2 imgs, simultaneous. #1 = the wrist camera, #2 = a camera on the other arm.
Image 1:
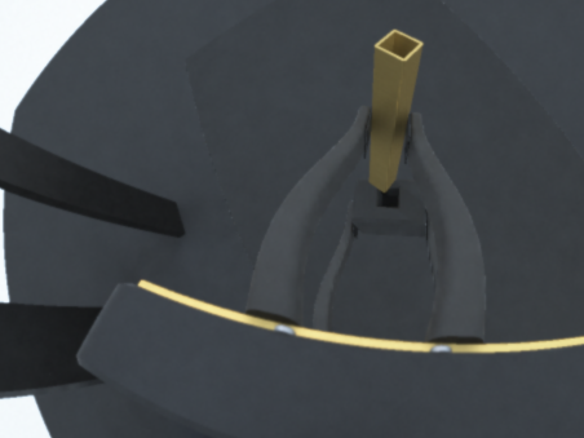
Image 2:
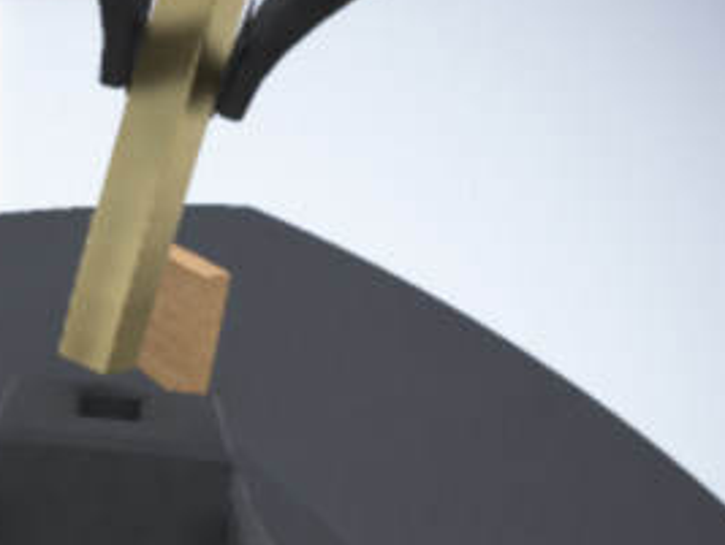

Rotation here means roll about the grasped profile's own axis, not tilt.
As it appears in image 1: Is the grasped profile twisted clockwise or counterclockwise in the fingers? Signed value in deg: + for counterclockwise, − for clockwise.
-29.4

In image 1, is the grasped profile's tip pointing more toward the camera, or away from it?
Away
